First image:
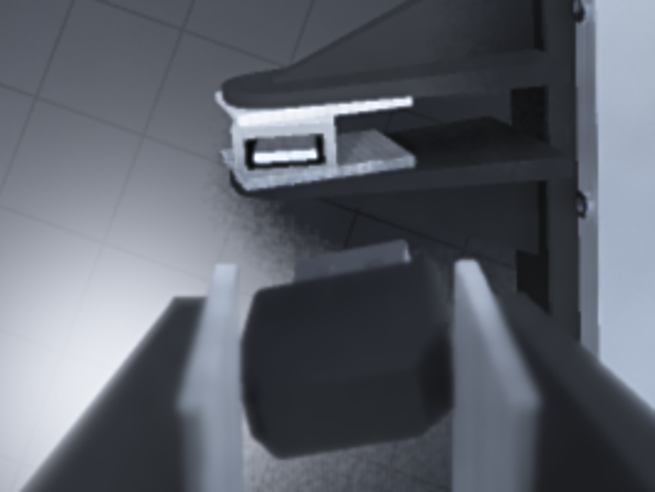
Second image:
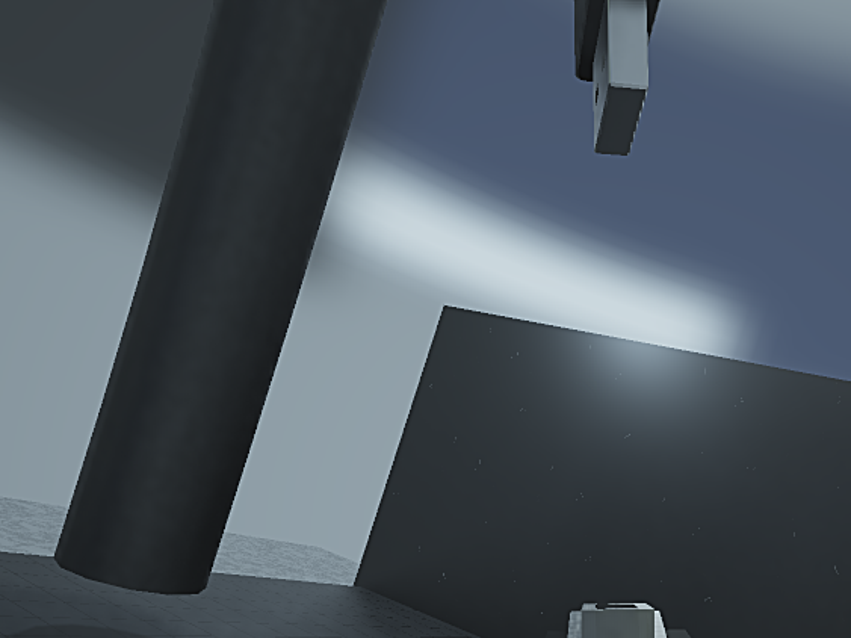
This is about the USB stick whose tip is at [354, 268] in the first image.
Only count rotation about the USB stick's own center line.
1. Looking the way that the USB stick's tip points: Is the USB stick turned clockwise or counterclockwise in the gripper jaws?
counterclockwise

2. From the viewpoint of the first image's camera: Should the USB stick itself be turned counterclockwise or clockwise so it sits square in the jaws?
clockwise

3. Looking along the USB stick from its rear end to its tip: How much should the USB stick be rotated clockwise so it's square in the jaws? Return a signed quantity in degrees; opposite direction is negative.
12

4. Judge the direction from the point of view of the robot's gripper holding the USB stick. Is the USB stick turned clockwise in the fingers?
no
